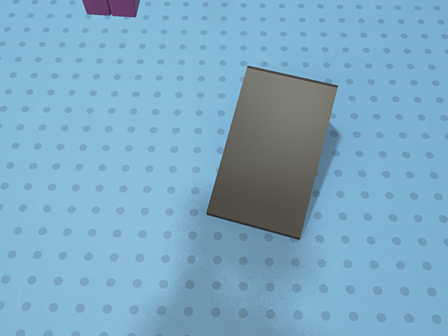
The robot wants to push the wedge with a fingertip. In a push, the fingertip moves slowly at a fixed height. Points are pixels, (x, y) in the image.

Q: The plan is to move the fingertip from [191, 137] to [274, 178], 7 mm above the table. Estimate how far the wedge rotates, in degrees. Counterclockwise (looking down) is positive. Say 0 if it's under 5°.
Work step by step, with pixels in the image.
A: In the image, it goes mostly right.
The center of mass is at [276, 138]. Projected to the push's height, it's at [275, 142].
The push's line passes below the center of mass.
Pushing right, below the center of mass, turns it counterclockwise.
Answer: 44
